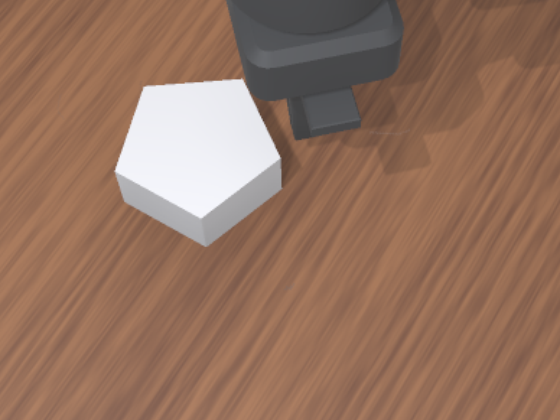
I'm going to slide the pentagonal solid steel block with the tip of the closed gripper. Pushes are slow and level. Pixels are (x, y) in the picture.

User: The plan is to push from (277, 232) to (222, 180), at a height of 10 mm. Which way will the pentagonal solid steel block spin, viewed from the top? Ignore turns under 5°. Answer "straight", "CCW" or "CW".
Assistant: straight
